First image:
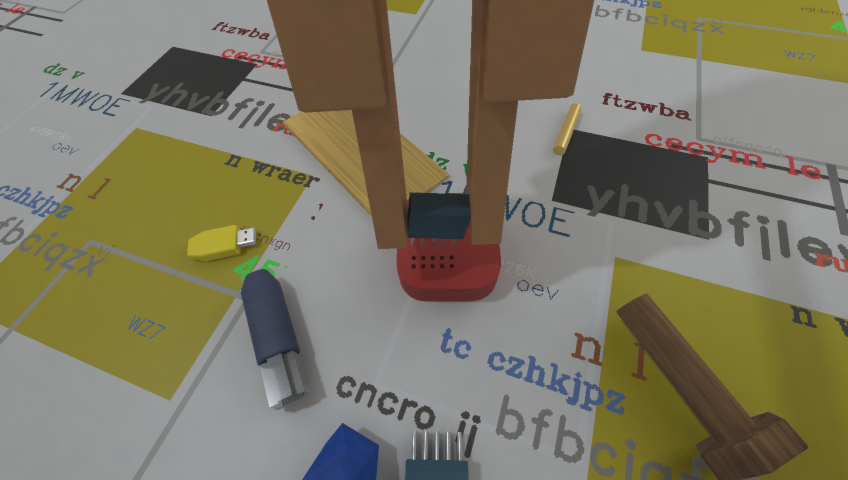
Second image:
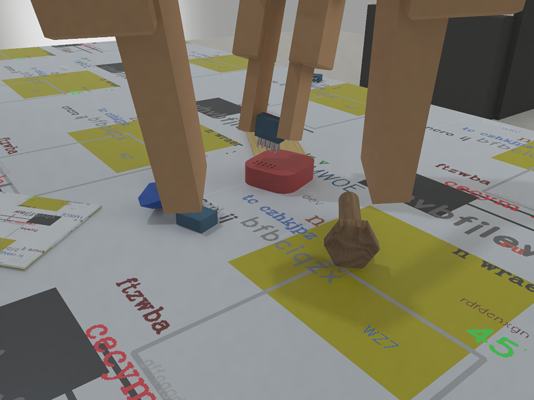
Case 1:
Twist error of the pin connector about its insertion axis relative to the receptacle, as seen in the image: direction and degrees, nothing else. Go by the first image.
counterclockwise 2°
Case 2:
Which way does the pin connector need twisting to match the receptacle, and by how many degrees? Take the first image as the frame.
Clockwise, 2°
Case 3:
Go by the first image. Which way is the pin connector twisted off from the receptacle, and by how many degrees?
Counterclockwise, 2°
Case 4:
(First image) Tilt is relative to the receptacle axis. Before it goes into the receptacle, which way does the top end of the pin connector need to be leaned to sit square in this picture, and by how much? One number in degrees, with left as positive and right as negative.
8°
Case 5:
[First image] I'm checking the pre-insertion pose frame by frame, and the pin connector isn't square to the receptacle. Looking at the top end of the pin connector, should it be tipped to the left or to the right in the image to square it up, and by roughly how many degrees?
To the left, about 8°
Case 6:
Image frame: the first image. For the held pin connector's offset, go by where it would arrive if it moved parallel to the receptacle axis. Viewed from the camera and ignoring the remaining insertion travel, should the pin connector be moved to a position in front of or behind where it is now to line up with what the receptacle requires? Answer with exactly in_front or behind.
in_front
